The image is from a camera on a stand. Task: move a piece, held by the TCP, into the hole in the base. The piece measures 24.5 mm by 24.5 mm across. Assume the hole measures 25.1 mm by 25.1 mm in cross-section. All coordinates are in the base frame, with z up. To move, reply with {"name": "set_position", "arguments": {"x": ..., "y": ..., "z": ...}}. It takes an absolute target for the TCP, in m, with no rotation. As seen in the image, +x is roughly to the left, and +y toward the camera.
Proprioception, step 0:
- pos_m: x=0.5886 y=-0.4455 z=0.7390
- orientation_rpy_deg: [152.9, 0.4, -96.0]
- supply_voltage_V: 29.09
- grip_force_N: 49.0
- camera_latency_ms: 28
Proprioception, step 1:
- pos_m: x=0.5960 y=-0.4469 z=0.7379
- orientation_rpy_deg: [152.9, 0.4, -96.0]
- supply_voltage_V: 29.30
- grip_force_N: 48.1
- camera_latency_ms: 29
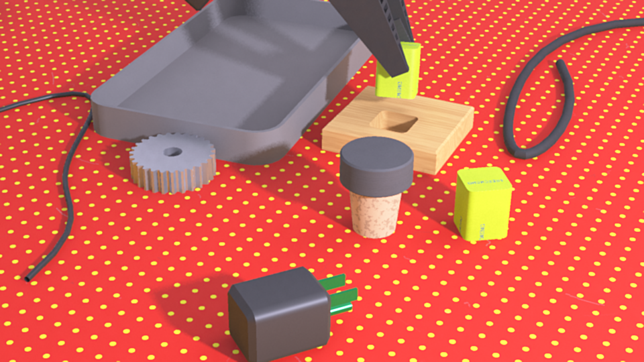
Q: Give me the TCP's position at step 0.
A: x=0.5886 y=-0.4455 z=0.7390
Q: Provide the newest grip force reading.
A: 48.1 N
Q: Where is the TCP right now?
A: x=0.5960 y=-0.4469 z=0.7379
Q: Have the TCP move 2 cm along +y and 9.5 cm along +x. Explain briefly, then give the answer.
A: Now at x=0.5960 y=-0.4469 z=0.7379
Move by x=0.0950 y=0.0200 z=0.0000
x: 0.5960 + 0.0950 = 0.6910
y: -0.4469 + 0.0200 = -0.4269
z: 0.7379 + 0.0000 = 0.7379
=> {"name": "set_position", "arguments": {"x": 0.6910, "y": -0.4269, "z": 0.7379}}
